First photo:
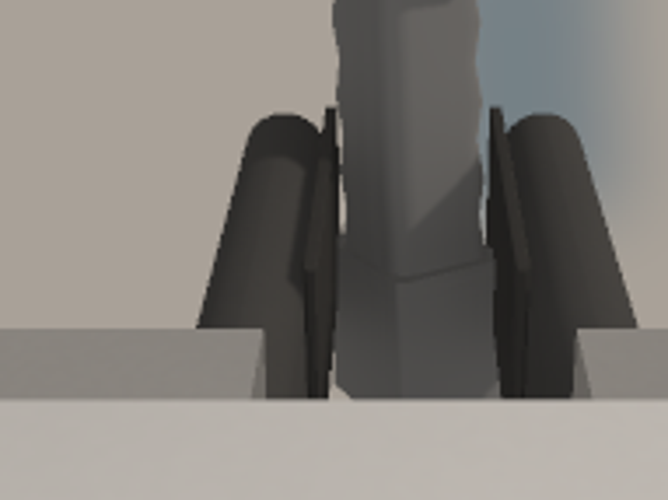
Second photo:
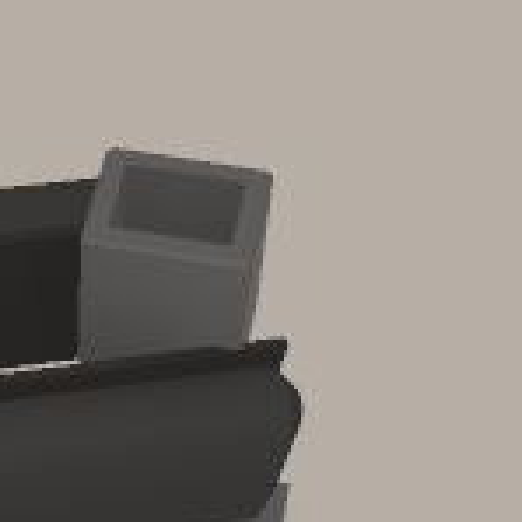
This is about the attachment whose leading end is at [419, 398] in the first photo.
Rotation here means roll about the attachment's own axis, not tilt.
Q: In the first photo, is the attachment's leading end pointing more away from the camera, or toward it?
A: Away

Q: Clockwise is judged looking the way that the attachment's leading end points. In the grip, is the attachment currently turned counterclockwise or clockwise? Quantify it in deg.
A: 29° counterclockwise

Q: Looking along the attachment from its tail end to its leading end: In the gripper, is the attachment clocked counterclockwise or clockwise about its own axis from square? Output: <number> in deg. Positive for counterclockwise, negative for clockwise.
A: 29

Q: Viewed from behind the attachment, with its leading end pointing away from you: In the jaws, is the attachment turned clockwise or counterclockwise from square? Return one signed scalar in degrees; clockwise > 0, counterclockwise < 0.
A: -29
